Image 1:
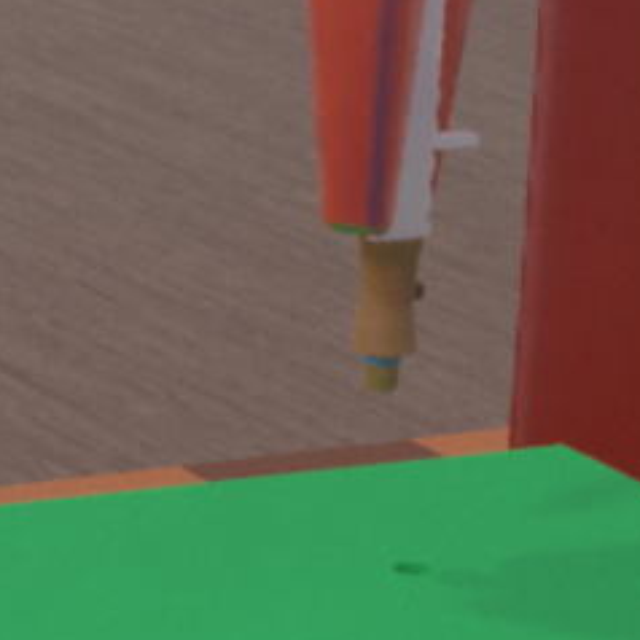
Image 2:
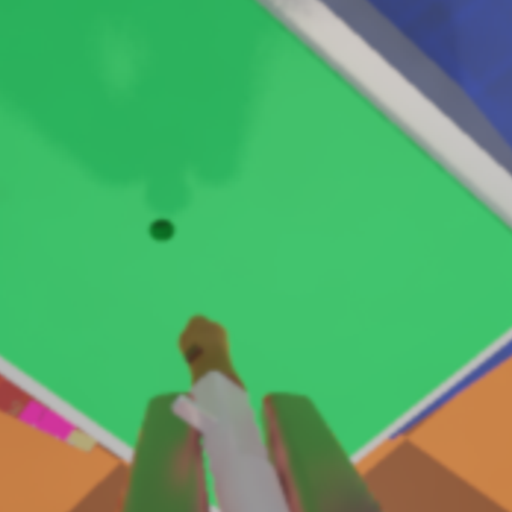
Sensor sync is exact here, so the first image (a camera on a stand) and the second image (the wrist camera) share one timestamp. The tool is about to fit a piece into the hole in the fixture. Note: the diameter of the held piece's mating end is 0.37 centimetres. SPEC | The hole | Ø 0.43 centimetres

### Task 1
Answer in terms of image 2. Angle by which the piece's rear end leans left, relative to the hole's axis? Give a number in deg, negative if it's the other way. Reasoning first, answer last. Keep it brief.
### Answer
Tip at [198, 323]
30 mm back along its center line: [237, 456]
If it were straight, that would be at [221, 461]
The difference has a component of 16.5 px right
At about 8.34 px/mm, that's 16.5 / 8.34 = 2.0 mm
Its rear end leans asin(2.0 / 30) = 4° that way, so its tip points left
Answer: -4
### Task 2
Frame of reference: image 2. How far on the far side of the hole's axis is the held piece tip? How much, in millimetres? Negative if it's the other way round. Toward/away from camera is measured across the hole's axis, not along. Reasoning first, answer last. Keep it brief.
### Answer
Image 2: tip at [198, 323], hole at [161, 230]
Image 1: tip at [380, 387], hole at [412, 568]
Let g be the gap along the axis, d the offset away from image 2's camera, and s the offset to the right in image 2
s ≈ 3.3 mm
In image 2 it looks 14.1 mm out along the axis: 0.49 g + 0.87 d - 0.02 s = 14.1
In image 1 it looks 19.2 mm out along the axis: 0.95 g + 0.03 d - 0.31 s = 19.2
Solving: g = 21.1 mm, d = 4.4 mm
Answer: 4.4
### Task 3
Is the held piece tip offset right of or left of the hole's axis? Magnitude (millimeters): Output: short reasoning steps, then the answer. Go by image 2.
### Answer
Tip at [198, 323], hole at [161, 230]
Gap along the axis ≈ 21.0 mm
Pushed straight in, it lands at [185, 251]
Its miss has a component of 20.4 px right
Scale that way ≈ 6.27 px/mm
Offset = 20.4 / 6.27 = 3.3 mm
Answer: 3.3 mm right
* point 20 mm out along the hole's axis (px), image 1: [425, 393]
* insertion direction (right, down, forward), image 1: [-0.09, 0.95, 0.29]
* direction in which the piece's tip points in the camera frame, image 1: [-0.09, 0.93, 0.36]
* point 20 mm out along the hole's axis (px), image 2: [170, 297]
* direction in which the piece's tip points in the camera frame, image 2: [-0.06, -0.43, 0.90]
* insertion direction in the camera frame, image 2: [0.00, -0.45, 0.90]
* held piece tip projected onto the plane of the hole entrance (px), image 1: [367, 573]
